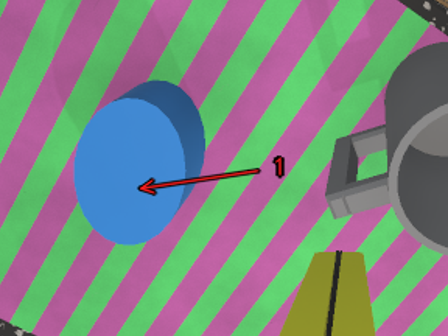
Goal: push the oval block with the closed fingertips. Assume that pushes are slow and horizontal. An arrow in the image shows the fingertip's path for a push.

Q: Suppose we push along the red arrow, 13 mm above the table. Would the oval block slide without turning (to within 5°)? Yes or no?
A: No
